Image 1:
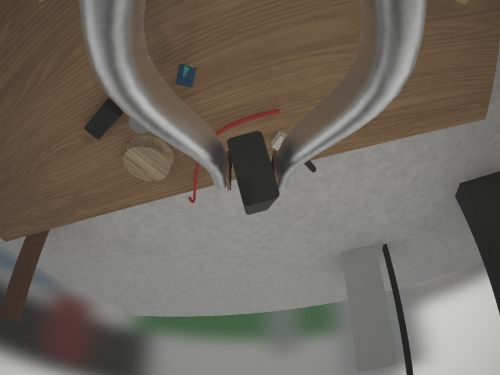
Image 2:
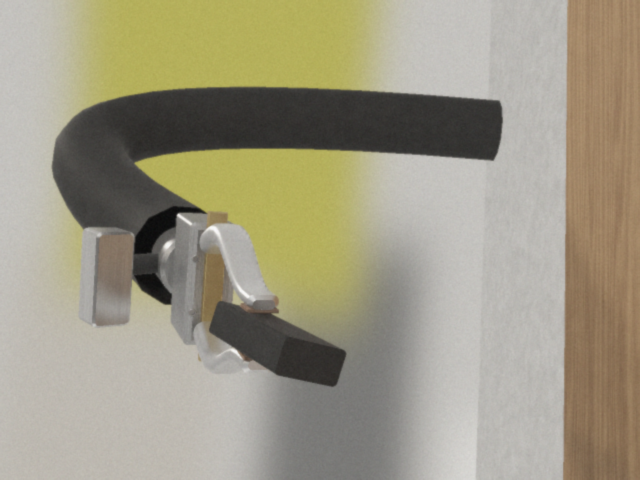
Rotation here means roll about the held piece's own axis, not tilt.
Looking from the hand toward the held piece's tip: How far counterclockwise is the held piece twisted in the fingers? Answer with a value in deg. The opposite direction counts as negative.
15.0

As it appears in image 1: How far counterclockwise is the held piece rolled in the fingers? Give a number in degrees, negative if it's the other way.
15.0

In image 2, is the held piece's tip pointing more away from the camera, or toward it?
toward

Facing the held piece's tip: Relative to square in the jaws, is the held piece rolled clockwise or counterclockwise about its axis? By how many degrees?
clockwise, 15.0 degrees
